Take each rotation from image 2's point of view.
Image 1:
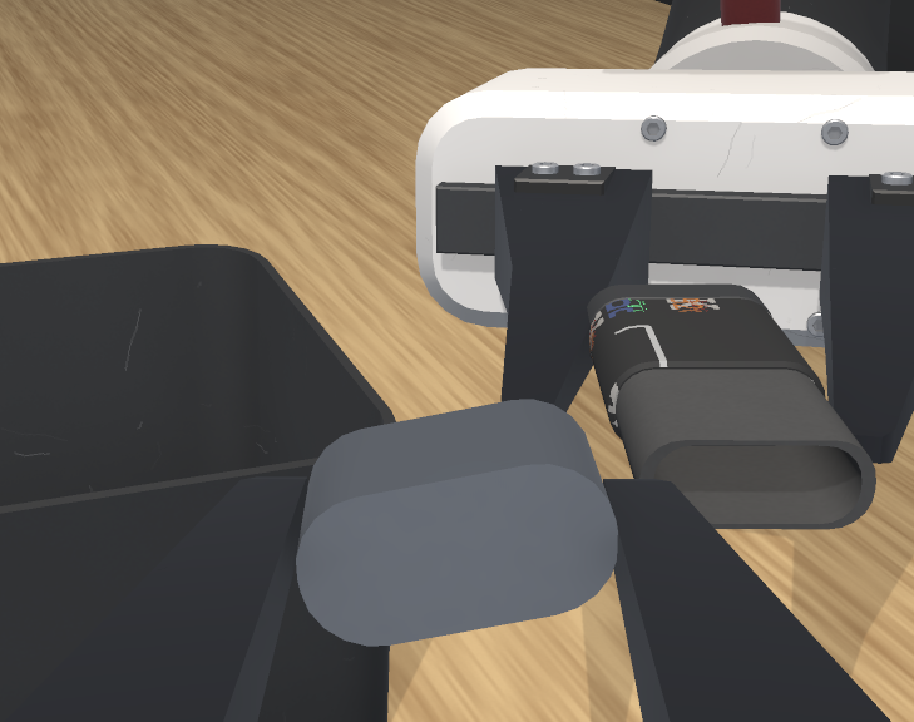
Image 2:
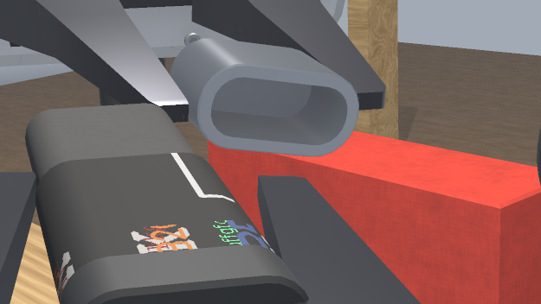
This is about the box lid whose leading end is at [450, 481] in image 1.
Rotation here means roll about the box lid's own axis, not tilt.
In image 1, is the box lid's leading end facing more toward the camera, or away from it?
away
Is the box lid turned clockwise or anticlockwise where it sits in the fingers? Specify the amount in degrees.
clockwise, 11°
